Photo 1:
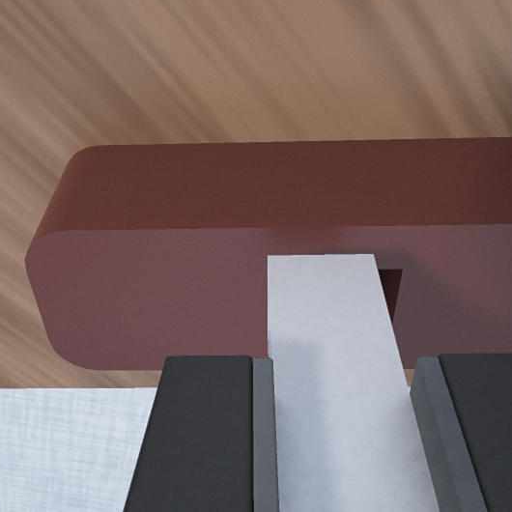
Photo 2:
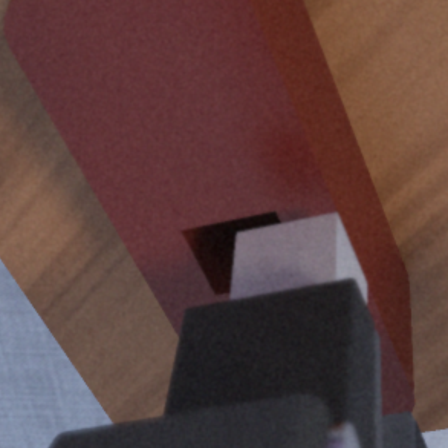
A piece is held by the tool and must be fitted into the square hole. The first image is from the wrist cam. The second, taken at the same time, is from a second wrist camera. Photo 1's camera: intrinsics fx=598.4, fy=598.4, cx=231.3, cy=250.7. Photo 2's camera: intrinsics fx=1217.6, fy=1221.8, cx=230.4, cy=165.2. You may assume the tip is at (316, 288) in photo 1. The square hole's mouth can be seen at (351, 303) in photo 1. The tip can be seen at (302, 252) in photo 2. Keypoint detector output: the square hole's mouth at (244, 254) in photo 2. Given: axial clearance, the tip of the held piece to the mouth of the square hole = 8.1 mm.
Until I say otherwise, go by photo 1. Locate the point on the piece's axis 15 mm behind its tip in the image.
(329, 384)
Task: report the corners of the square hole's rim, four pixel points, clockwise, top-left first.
(308, 270), (402, 268), (390, 333), (304, 334)
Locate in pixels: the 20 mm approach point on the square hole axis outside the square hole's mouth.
(373, 419)
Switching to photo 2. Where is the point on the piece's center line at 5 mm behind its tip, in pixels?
(301, 283)
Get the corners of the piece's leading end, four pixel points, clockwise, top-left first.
(246, 231), (332, 213), (357, 273), (275, 289)
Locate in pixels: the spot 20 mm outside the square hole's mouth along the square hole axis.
(232, 376)
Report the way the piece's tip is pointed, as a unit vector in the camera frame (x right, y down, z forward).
[0.08, -0.67, 0.74]
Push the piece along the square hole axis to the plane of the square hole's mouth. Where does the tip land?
(305, 206)
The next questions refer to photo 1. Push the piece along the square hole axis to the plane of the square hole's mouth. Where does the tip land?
(311, 248)
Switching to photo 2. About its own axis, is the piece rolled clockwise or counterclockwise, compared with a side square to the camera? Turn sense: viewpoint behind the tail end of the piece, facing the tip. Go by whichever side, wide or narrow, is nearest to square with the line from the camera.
Counterclockwise
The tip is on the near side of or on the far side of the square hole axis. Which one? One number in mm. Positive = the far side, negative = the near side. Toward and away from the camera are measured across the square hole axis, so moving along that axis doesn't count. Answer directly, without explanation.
-10
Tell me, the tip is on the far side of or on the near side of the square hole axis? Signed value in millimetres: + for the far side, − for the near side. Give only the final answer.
-10
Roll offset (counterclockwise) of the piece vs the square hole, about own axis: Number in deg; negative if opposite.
0
